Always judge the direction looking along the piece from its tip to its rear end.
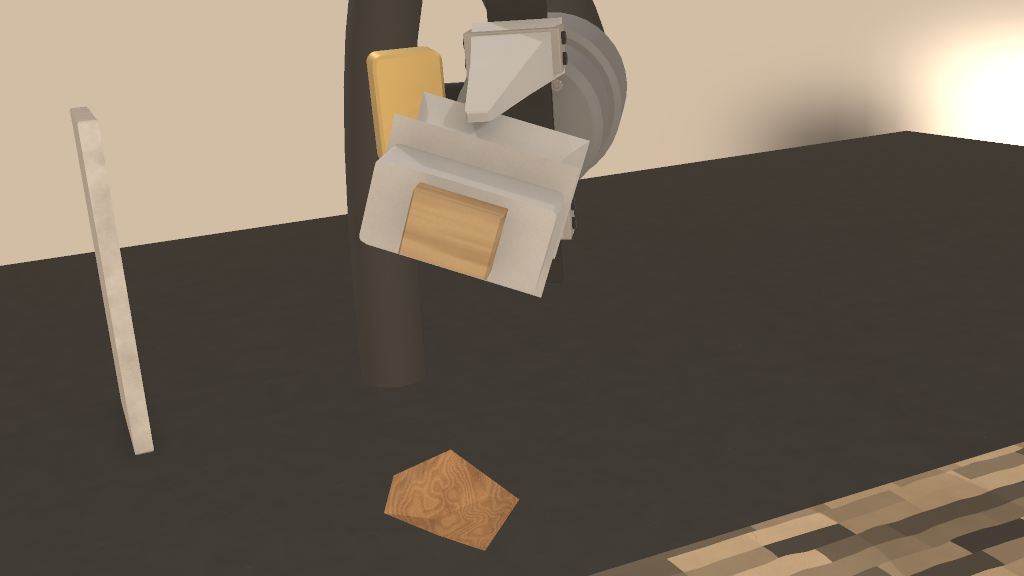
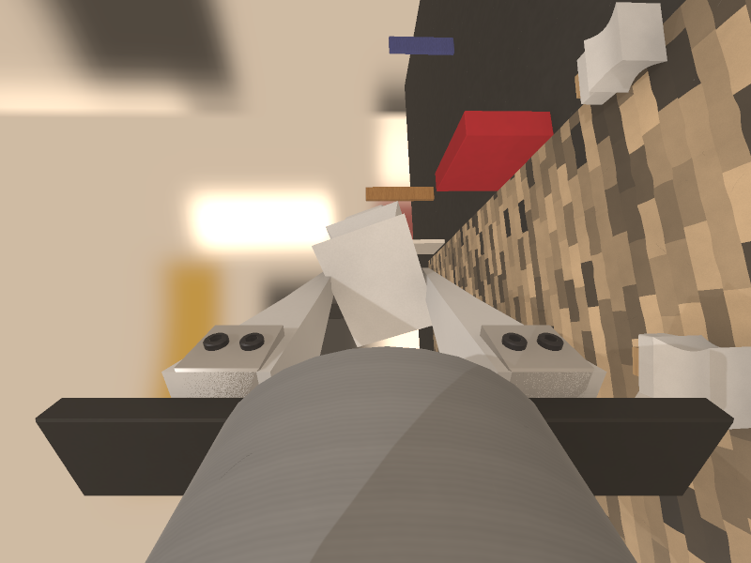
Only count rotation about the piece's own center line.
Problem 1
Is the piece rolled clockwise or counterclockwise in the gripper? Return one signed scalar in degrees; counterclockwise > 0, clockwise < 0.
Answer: -19
